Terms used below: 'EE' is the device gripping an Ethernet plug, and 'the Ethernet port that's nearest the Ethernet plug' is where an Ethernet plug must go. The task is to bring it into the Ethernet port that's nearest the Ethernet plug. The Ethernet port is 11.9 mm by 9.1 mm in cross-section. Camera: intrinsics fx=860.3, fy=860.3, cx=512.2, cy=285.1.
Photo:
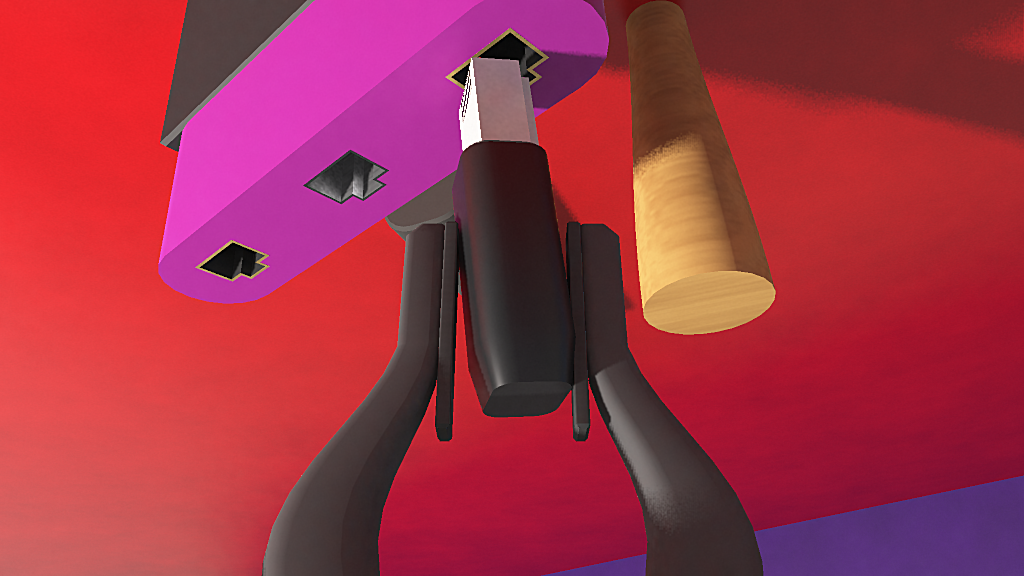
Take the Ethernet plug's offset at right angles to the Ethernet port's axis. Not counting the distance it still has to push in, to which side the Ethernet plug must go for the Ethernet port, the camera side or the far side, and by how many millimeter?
To the camera side, 2 mm.

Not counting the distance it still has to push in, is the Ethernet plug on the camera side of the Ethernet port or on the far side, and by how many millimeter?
On the far side, 2 mm.

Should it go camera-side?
Yes.

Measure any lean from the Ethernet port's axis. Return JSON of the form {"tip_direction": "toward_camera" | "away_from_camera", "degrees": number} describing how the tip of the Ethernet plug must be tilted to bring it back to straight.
{"tip_direction": "away_from_camera", "degrees": 2}

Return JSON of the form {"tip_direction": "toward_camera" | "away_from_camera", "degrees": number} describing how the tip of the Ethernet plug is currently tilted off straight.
{"tip_direction": "toward_camera", "degrees": 2}

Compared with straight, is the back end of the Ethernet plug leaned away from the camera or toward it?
Away from the camera

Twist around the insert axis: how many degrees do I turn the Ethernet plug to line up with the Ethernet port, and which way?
35°, clockwise

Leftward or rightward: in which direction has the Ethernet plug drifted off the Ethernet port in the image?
Leftward

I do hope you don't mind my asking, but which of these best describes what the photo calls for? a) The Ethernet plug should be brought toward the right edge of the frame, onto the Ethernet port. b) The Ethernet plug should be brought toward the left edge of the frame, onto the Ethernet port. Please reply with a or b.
a

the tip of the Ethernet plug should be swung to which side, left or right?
right
